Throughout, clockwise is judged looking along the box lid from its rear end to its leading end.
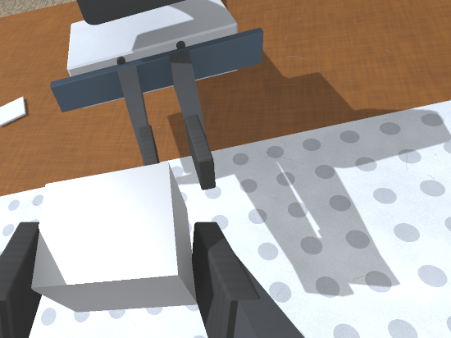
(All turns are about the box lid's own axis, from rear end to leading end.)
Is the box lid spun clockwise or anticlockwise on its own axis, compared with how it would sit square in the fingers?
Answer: anticlockwise
